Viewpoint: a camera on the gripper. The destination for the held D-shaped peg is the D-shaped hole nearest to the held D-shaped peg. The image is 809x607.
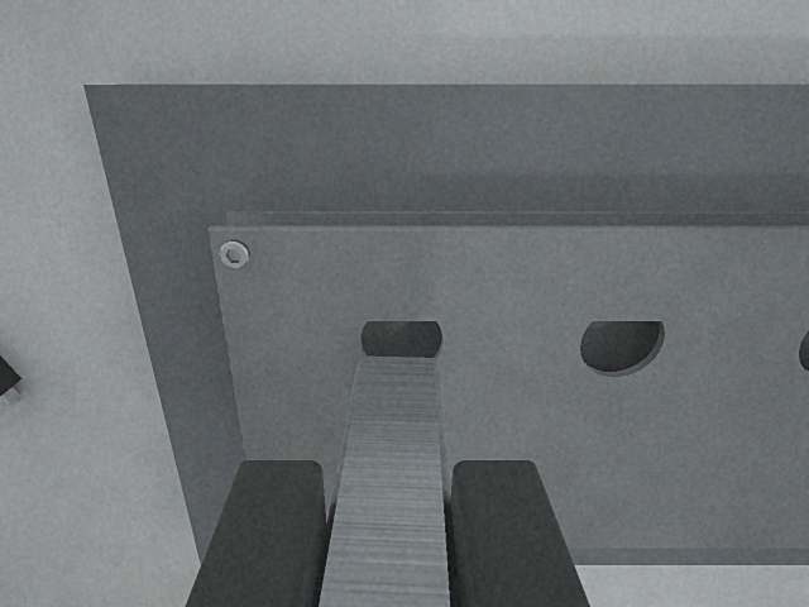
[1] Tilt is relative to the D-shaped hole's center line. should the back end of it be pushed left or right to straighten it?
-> right

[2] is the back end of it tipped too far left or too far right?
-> left

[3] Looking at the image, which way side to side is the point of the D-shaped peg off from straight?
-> Right

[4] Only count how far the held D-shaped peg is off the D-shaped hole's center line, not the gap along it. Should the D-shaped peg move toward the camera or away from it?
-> toward

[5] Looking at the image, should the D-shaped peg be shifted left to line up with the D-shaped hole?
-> No

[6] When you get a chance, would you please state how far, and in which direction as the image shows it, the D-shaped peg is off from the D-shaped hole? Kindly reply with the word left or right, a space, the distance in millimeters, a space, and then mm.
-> left 1.2 mm

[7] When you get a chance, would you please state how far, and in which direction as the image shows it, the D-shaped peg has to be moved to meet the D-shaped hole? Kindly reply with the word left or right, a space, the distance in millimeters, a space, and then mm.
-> right 1.2 mm

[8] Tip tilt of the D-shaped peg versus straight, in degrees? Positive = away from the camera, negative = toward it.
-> -2°
